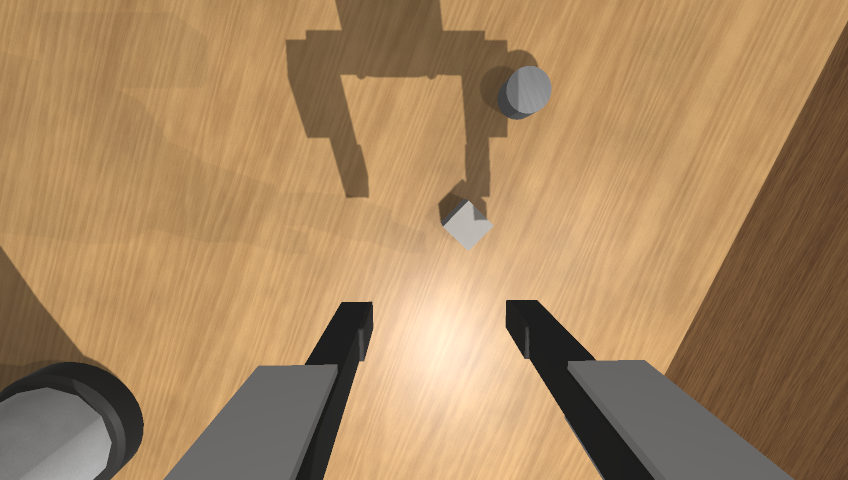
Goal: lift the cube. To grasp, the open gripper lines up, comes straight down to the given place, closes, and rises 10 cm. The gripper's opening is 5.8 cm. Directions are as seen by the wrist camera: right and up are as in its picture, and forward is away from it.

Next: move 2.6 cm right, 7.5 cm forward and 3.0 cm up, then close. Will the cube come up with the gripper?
No.

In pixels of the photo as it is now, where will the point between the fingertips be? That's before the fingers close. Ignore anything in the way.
[476, 244]

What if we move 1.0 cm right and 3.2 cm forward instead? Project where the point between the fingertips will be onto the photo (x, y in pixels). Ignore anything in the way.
[455, 302]

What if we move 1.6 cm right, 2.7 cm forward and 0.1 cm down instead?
[468, 306]
